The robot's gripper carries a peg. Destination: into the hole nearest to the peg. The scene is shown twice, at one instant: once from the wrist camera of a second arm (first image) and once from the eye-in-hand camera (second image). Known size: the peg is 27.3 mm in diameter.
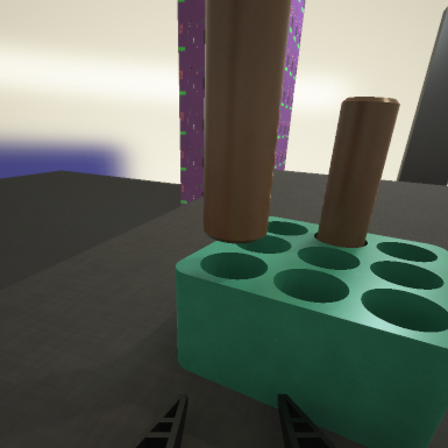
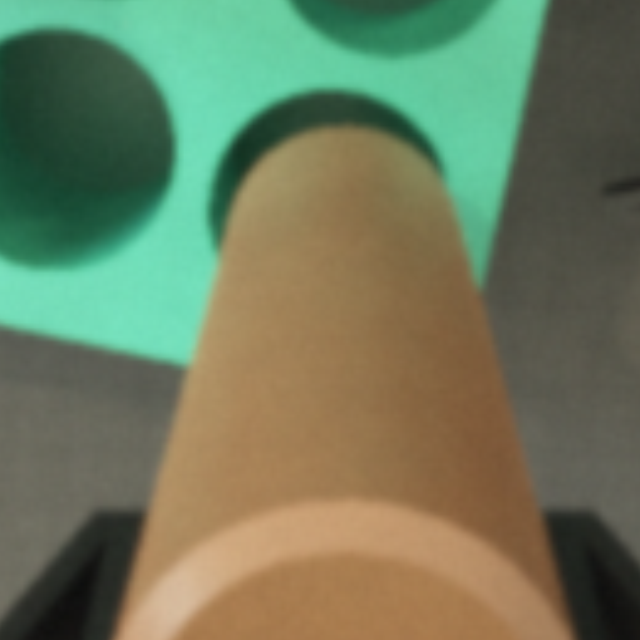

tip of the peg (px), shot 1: [234, 234]
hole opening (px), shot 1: [234, 264]
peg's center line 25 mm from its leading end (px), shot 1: [238, 173]
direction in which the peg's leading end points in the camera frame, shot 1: [-0.05, 0.89, 0.45]
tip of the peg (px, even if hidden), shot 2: [344, 239]
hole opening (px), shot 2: [330, 210]
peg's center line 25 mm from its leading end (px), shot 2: [344, 295]
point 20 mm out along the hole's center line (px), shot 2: [328, 248]
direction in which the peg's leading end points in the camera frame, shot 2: [0.00, -0.03, 1.00]
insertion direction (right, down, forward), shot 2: [0.00, -0.03, 1.00]
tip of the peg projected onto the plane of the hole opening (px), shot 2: [344, 211]
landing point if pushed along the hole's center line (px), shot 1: [232, 266]

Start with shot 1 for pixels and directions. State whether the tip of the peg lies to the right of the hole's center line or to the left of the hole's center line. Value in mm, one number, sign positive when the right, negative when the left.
-0.5

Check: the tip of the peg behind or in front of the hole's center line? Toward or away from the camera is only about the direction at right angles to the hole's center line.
in front

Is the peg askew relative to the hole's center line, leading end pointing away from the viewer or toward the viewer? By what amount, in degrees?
0°

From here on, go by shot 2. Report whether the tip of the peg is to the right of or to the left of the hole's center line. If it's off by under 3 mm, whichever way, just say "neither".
neither

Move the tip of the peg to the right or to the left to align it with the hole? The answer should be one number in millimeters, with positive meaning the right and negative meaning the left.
-1.8
